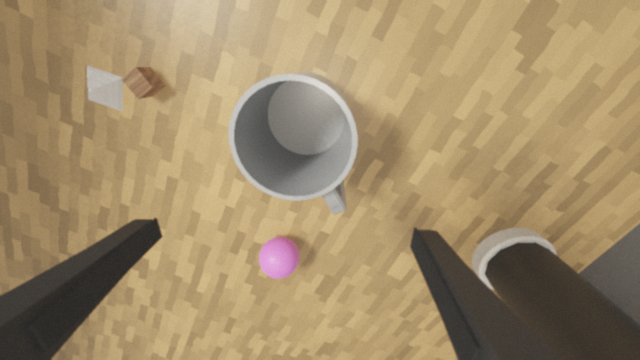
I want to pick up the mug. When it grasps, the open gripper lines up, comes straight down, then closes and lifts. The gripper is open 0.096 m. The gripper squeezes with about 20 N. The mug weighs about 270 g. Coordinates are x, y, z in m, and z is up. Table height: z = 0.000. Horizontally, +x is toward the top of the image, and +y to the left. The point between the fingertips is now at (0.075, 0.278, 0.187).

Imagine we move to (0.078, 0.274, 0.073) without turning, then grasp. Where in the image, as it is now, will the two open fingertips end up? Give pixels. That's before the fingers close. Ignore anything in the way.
(253, 141) and (373, 144)

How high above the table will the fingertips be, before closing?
0.073 m

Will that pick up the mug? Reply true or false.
false
